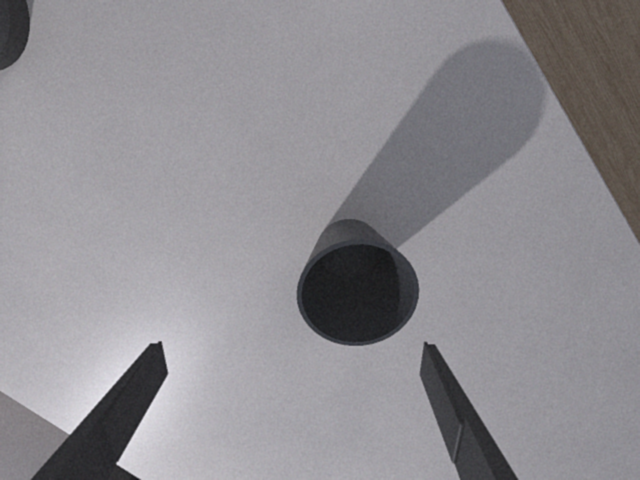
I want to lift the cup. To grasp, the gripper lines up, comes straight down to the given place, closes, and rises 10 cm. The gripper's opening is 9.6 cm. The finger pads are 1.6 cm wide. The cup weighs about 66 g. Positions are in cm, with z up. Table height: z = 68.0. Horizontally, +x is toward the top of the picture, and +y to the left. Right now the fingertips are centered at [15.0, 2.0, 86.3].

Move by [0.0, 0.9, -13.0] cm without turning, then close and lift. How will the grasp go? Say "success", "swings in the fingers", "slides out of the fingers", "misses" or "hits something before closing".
hits something before closing
